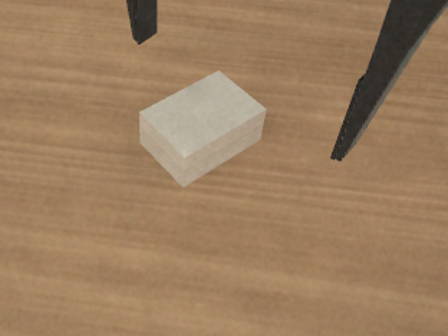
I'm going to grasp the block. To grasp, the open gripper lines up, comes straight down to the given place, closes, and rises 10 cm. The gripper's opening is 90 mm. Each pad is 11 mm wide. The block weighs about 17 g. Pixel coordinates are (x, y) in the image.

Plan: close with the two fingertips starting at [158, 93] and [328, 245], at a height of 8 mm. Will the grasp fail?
No
